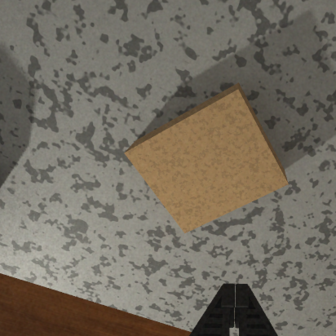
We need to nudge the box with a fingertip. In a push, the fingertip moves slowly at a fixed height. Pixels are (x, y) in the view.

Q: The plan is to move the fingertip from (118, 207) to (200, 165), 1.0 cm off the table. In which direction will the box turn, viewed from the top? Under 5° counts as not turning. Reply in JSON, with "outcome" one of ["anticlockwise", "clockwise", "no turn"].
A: {"outcome": "no turn"}
